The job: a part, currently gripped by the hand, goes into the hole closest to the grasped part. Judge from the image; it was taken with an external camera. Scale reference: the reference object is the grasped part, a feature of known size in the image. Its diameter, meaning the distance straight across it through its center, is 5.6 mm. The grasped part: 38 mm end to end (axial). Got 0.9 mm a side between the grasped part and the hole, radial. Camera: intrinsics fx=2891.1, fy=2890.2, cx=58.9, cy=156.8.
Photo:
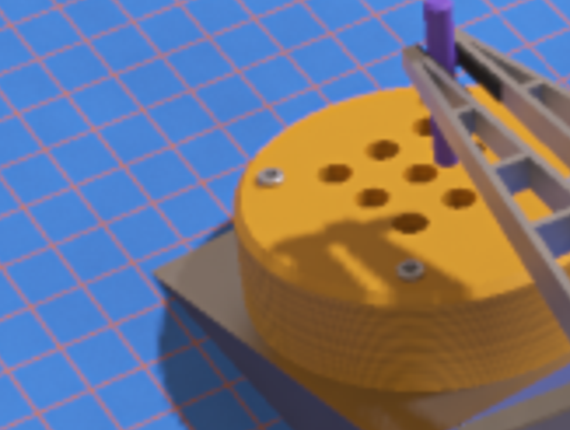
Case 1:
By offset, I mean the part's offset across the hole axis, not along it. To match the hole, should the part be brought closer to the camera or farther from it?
Farther
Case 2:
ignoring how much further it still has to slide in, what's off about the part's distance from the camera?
it's too close
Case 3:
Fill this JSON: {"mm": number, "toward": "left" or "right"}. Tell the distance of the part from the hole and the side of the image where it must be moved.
{"mm": 1.6, "toward": "right"}
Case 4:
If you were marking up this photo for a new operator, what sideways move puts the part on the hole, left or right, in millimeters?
Right, 1.6 mm
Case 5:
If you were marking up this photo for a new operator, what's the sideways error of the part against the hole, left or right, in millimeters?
Left, 1.6 mm
